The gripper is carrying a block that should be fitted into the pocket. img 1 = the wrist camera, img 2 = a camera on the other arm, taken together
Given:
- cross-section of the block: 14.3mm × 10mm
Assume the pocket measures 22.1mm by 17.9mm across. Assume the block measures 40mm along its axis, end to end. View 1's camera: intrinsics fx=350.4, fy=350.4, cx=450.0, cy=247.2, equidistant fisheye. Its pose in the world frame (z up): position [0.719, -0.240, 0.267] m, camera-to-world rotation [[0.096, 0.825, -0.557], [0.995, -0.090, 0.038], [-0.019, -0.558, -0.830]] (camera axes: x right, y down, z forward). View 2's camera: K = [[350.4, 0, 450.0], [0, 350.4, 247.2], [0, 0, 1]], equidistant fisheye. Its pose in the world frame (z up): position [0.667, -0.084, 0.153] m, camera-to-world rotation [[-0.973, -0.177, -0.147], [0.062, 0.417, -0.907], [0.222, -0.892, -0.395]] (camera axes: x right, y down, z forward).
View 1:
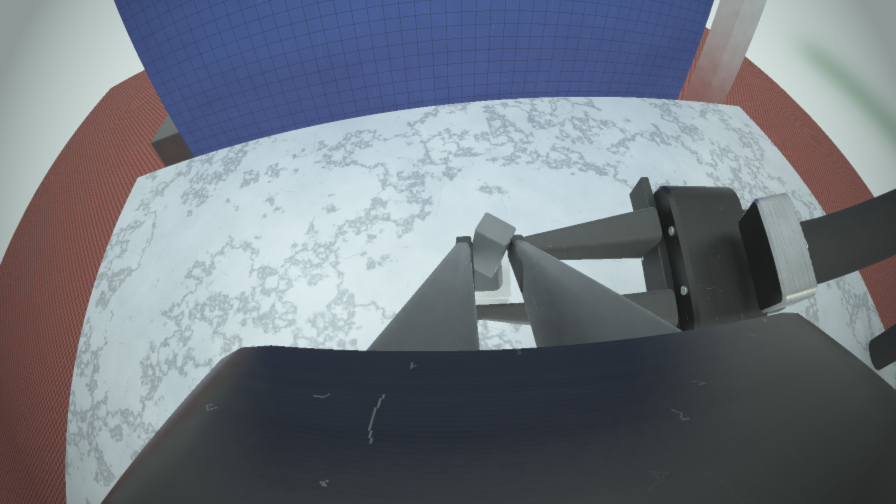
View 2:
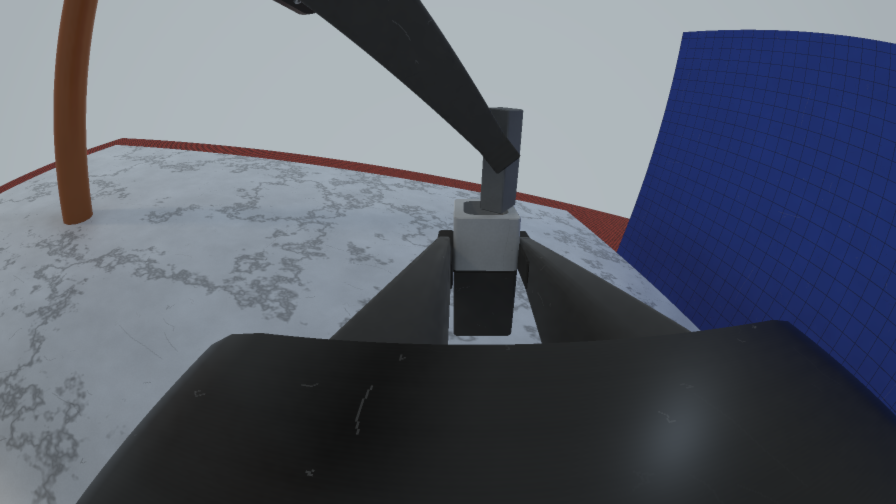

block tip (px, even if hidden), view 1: (483, 263)
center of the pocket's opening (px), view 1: (480, 274)
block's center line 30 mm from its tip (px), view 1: (492, 239)
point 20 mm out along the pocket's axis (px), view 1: (481, 261)
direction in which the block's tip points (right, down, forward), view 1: [-0.03, 0.39, 0.92]
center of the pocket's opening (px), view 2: (485, 207)
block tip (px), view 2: (497, 207)
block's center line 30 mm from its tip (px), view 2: (503, 134)
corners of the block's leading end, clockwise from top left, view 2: (480, 208), (495, 200), (514, 205), (500, 214)
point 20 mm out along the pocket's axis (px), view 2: (486, 159)
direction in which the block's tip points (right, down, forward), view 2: [-0.03, 0.89, 0.45]
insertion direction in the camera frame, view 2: [0.00, 0.93, 0.37]
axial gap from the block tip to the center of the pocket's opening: 0.8 mm
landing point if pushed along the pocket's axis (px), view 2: (497, 208)
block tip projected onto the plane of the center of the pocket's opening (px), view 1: (483, 264)
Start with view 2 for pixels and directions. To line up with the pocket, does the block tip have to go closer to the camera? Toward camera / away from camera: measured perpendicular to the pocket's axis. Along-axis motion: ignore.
no
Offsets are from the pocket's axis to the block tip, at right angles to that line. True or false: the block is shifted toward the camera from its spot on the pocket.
True
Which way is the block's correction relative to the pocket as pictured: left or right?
Left
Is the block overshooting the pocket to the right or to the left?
right
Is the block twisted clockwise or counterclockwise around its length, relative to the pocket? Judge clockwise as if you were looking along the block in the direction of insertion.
clockwise
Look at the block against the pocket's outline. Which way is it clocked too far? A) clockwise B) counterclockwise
A
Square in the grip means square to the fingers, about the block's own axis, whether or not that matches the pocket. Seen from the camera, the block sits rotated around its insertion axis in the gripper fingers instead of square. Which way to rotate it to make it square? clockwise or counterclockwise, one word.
counterclockwise
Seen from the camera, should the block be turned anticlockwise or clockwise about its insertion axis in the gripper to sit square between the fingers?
Anticlockwise
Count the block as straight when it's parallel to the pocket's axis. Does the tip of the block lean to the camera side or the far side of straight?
It leans to the far side, by 4.5°.
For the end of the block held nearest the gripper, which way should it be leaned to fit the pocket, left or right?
left
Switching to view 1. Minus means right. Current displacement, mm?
-1.2 mm
